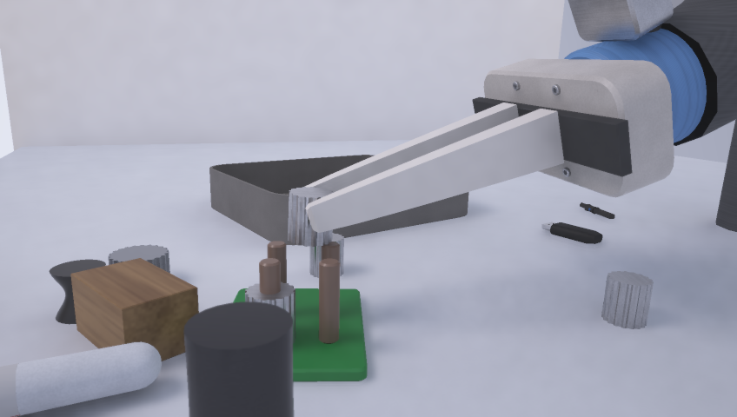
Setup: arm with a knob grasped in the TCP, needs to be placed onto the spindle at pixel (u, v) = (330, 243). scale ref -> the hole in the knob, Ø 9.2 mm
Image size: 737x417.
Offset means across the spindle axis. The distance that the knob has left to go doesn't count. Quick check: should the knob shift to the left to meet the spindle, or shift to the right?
It should shift to the right.

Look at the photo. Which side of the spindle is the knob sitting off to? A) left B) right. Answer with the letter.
A

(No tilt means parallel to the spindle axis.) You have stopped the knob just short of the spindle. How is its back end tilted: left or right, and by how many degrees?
Right, 2°

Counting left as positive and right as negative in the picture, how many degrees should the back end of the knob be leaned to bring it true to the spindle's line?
2°

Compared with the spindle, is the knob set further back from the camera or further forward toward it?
Further back

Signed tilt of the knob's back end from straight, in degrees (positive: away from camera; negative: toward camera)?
-2°

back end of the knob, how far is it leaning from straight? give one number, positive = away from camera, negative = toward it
-2°

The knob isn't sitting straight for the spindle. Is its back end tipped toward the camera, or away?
Toward
